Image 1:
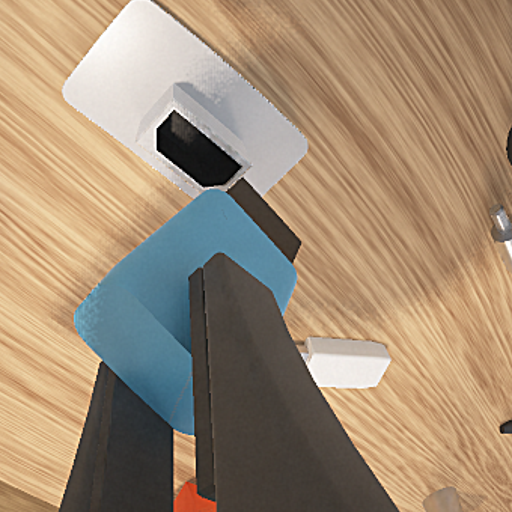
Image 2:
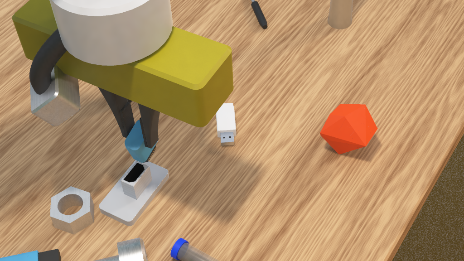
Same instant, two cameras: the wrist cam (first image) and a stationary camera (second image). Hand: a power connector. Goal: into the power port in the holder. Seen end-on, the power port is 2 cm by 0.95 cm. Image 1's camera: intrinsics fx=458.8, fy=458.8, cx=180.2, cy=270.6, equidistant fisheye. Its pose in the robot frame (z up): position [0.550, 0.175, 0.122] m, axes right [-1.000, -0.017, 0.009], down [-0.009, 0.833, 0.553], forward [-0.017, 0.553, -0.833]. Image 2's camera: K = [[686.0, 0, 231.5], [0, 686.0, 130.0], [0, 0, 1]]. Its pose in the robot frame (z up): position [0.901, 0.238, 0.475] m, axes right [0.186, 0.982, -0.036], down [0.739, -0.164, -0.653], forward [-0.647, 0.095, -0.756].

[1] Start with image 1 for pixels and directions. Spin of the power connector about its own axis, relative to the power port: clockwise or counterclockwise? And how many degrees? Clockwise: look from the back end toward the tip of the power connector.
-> 0.0 degrees
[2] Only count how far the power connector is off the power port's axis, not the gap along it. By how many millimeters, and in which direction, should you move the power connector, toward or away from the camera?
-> 16.6 mm toward the camera
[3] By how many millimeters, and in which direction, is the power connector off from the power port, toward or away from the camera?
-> 16.6 mm away from the camera
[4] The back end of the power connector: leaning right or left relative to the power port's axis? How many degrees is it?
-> 21.7 degrees left
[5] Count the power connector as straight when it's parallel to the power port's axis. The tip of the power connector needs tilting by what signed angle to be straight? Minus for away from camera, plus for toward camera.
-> +11.4°
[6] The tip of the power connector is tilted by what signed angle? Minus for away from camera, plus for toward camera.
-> -11.4°
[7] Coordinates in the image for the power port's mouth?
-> (194, 153)
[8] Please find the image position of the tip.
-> (259, 220)
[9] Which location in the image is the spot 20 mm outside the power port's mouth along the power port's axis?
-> (198, 189)
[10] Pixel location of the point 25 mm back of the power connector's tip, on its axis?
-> (223, 270)
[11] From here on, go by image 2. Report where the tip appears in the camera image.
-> (147, 152)
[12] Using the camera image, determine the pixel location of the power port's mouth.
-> (135, 173)
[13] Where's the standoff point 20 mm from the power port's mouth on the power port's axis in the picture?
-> (131, 158)
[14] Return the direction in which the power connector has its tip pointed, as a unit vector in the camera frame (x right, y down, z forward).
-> [0.03, 0.28, 0.96]
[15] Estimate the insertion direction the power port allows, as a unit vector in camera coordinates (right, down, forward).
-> [0.04, 0.65, 0.76]
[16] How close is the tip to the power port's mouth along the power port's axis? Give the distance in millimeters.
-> 6.4 mm
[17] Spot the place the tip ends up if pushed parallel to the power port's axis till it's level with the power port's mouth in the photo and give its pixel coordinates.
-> (148, 157)
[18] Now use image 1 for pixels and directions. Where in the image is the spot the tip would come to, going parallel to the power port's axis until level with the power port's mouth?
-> (254, 208)
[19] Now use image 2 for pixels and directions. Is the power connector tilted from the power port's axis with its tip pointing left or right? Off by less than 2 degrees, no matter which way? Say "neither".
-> right
